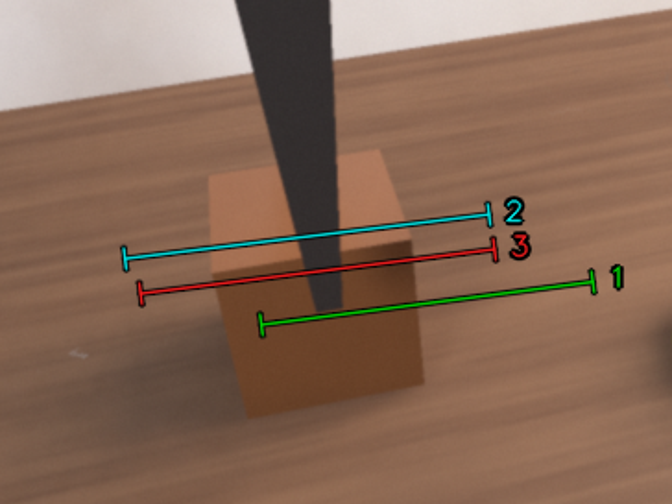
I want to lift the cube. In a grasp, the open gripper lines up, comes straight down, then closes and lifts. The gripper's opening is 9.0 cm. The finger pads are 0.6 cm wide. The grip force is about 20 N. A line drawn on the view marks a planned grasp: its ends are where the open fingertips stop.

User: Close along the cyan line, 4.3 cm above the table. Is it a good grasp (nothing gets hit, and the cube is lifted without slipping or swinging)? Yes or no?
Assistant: Yes
